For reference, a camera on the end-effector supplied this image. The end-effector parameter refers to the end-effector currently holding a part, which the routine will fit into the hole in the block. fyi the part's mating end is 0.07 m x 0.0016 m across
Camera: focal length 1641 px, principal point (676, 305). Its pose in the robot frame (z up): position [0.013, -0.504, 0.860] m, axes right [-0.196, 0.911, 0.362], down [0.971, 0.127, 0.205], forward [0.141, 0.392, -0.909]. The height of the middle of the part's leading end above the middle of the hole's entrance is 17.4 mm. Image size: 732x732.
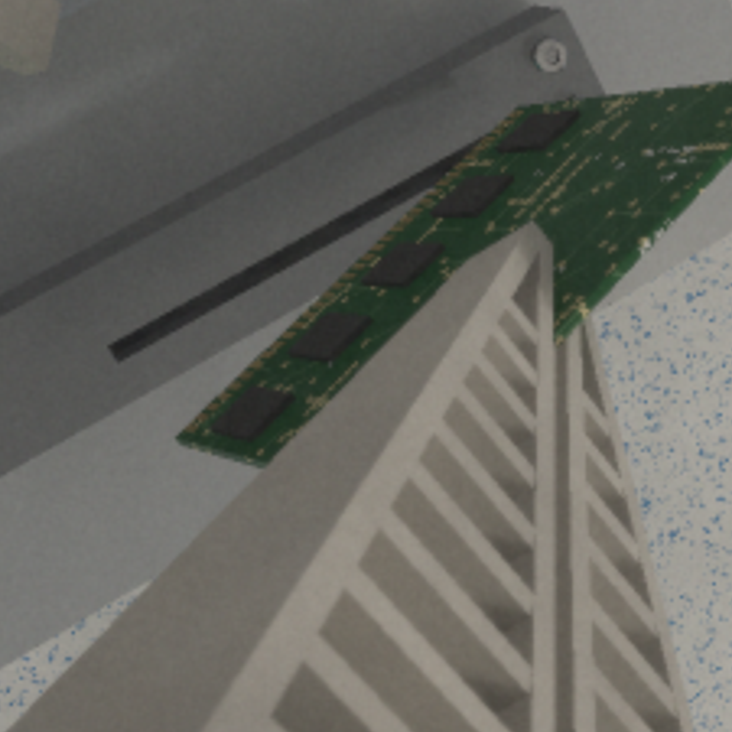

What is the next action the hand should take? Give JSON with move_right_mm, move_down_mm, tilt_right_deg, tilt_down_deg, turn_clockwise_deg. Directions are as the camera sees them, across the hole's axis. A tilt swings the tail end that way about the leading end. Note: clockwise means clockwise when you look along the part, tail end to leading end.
{"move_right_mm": -1.2, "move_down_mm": -1.8, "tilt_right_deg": -16, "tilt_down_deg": 8, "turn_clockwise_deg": 10}

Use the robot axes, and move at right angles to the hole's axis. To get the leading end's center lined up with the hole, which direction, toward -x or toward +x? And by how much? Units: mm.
1 mm -x

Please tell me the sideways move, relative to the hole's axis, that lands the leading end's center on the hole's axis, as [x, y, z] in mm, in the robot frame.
[-1.5, -1.6, 0.0]

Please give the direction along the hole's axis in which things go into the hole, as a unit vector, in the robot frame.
[0.00, 0.00, -1.00]

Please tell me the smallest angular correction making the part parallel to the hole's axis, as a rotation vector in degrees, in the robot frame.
[14, 11, 0]

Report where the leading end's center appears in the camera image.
(359, 265)

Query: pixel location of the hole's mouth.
(329, 233)

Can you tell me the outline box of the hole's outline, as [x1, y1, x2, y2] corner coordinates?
[107, 111, 536, 363]

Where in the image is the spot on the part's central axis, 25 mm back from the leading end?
(445, 268)

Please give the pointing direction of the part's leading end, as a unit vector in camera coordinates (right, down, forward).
[-0.60, -0.03, 0.80]

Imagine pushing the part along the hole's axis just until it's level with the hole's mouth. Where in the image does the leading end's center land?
(337, 244)

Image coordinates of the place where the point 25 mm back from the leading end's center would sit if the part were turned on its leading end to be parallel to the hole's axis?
(396, 301)
